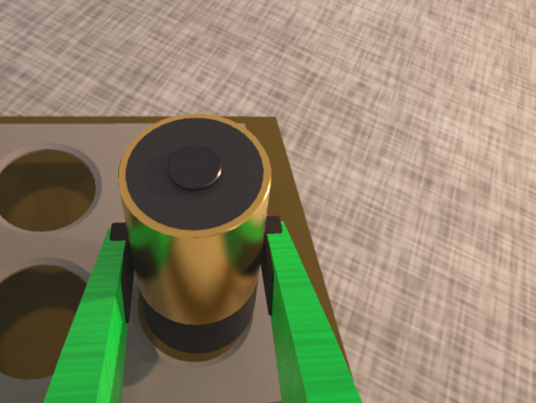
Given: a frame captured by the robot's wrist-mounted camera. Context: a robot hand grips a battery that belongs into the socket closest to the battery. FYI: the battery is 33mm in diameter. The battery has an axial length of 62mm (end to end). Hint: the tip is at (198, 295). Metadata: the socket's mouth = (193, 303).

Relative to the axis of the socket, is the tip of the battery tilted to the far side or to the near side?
far side
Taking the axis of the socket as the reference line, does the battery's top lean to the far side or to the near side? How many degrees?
3° to the near side
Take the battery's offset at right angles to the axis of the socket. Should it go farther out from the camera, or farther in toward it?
Farther out from the camera, 2.1 mm.
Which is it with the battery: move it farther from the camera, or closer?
Move it farther from the camera, 2.1 mm.
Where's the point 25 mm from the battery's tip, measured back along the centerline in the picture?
(197, 252)
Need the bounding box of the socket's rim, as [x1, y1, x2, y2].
[138, 254, 246, 360]
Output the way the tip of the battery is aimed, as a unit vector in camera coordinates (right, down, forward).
[-0.02, 0.69, 0.72]
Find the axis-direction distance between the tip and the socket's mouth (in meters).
0.0101
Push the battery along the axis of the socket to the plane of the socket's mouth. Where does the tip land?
(193, 310)
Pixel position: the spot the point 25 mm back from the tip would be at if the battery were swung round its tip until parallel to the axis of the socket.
(213, 252)
